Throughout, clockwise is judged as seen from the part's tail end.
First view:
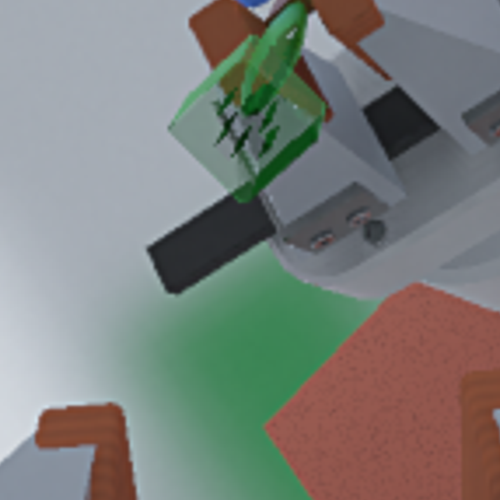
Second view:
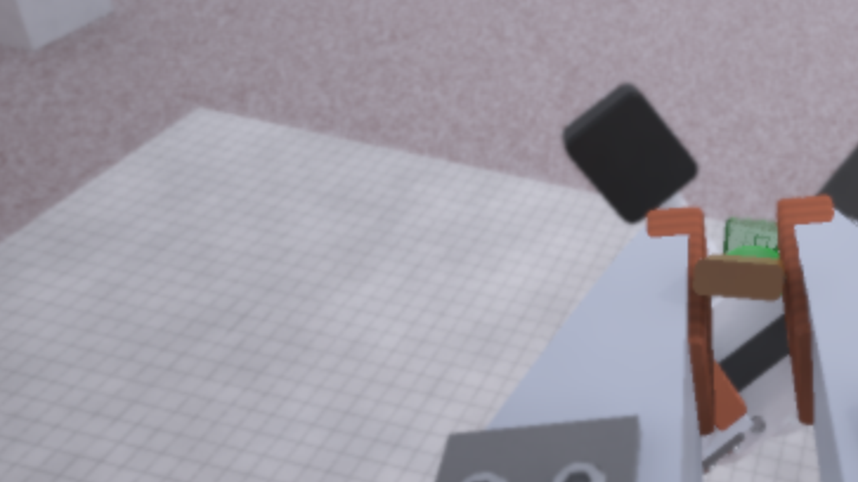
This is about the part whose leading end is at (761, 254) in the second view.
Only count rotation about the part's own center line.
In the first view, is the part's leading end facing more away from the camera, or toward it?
toward
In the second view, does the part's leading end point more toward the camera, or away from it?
away
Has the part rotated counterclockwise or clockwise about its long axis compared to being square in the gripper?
clockwise
